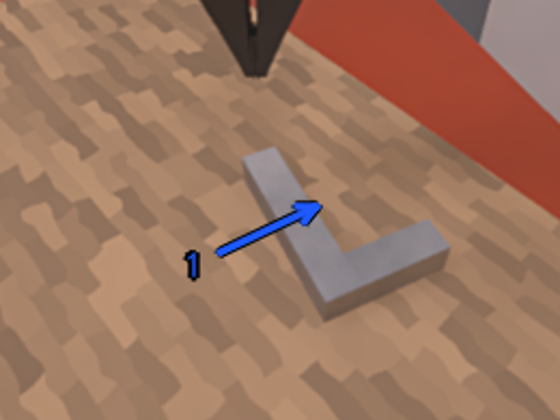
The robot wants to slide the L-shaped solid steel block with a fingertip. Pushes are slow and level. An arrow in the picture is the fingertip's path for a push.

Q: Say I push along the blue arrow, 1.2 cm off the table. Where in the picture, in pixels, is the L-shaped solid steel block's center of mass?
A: [328, 238]

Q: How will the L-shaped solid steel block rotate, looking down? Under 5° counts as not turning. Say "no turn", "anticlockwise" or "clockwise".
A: clockwise
